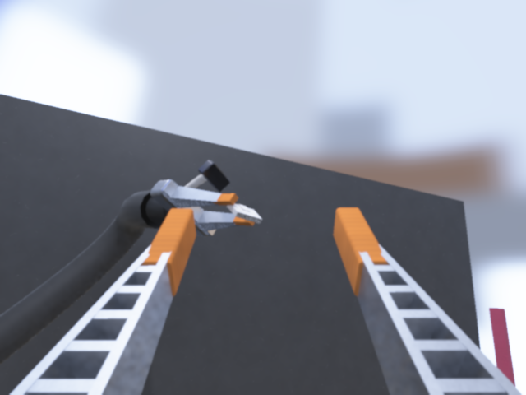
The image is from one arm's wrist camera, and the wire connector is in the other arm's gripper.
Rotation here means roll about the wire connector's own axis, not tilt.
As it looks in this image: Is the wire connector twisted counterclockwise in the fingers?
Yes
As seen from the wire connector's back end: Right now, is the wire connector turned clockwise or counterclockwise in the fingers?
Clockwise
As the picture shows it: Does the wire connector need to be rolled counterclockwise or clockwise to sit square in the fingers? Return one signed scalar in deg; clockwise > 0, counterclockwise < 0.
26
